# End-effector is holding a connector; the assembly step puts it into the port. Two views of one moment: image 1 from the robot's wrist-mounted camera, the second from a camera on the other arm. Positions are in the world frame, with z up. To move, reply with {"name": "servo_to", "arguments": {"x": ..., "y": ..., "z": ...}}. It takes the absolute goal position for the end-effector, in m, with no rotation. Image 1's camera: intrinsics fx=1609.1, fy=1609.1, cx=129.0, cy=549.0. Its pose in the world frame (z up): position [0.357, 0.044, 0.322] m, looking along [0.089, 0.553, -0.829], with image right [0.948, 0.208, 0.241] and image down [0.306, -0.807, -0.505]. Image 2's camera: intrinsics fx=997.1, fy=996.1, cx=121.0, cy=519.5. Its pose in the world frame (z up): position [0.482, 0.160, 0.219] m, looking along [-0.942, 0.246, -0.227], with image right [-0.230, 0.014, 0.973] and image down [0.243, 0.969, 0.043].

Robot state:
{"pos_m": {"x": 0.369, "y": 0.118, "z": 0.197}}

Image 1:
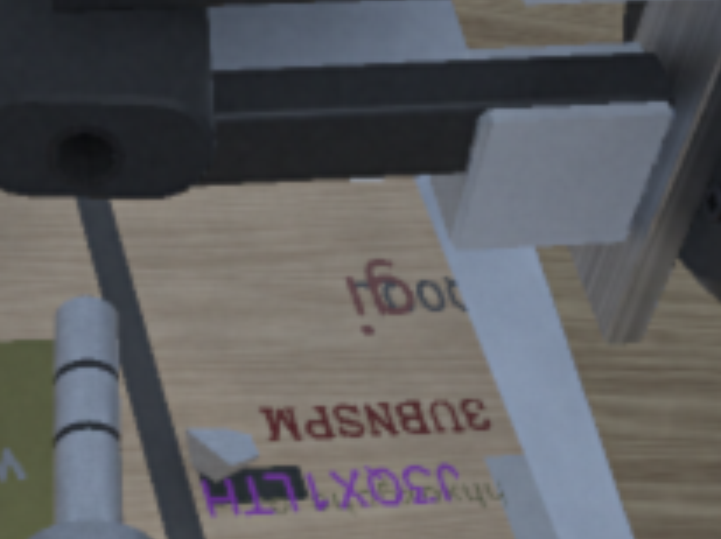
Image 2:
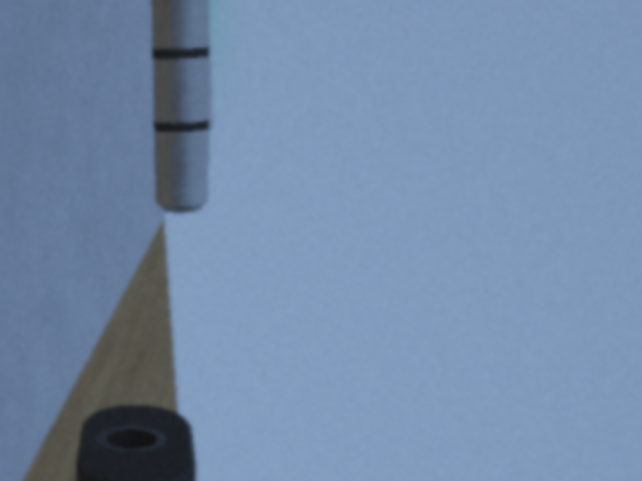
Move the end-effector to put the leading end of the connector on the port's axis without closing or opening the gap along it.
{"name": "servo_to", "arguments": {"x": 0.370, "y": 0.118, "z": 0.192}}
